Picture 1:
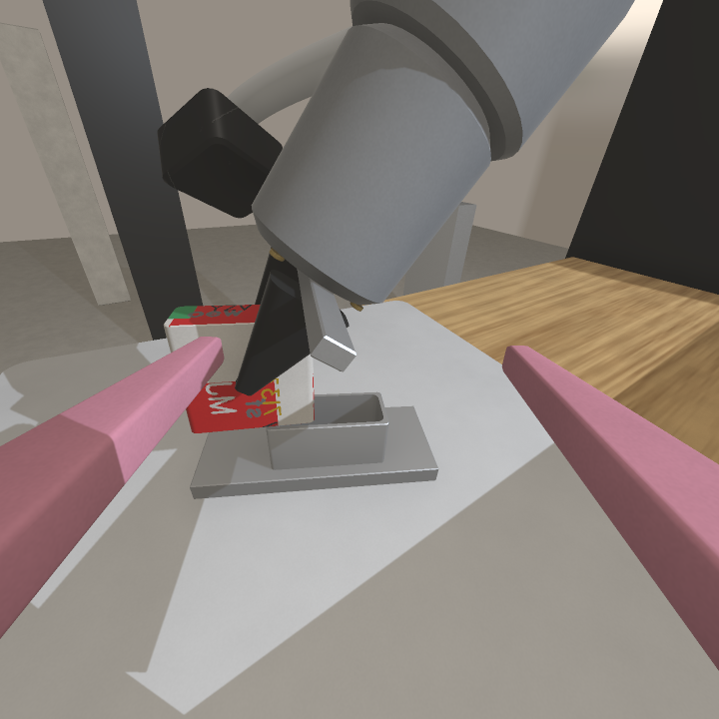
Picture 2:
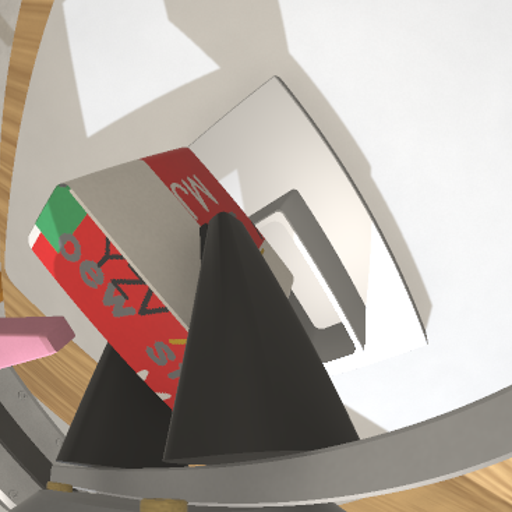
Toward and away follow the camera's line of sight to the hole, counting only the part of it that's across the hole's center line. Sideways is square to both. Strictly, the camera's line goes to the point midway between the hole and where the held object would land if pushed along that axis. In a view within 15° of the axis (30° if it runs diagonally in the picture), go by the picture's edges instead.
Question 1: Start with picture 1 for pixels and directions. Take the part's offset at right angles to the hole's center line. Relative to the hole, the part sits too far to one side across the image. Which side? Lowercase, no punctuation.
left
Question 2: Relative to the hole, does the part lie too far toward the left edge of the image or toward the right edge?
It lies too far toward the left edge.
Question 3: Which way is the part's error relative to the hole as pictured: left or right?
Left
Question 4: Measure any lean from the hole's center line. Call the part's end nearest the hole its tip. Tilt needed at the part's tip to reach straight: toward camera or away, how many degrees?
Away, 3°
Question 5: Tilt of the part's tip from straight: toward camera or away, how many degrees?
Toward, 3°
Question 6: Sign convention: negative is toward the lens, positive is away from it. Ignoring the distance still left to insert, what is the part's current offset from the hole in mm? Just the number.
-2.8
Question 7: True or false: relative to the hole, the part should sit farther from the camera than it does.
True
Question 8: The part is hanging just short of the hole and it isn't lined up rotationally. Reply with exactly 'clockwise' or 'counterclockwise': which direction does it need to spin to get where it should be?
clockwise
